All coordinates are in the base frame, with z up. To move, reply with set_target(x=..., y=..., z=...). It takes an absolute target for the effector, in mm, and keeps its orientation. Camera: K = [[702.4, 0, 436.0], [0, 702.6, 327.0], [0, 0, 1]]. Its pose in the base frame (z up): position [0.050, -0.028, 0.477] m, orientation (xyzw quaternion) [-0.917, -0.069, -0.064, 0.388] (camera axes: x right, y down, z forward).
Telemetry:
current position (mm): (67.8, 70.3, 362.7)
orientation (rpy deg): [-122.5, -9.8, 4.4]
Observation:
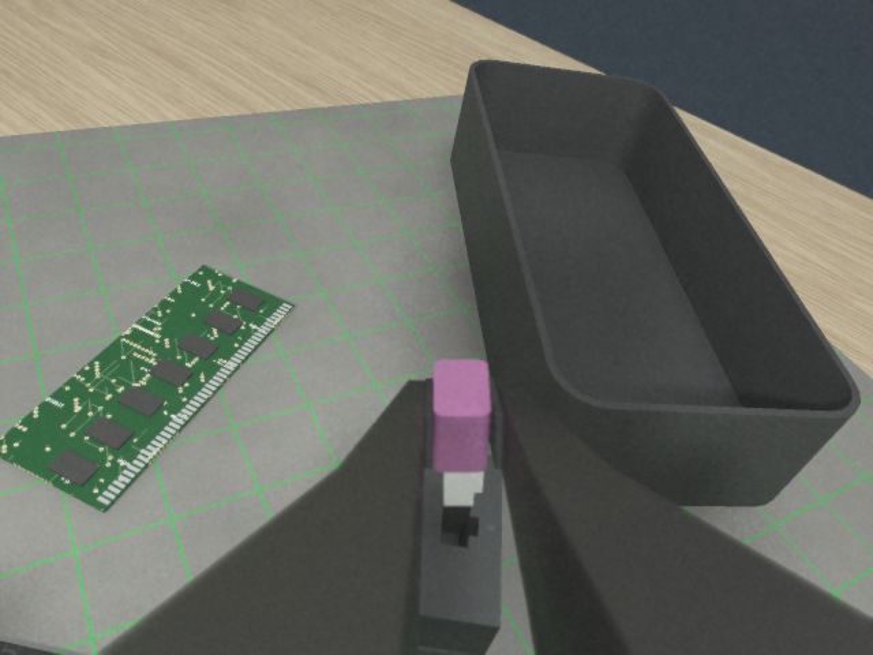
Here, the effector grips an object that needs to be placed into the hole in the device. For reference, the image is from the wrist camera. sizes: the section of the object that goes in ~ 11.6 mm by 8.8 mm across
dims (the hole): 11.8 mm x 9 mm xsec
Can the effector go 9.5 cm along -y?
set_target(x=67.8, y=-24.7, z=362.7)
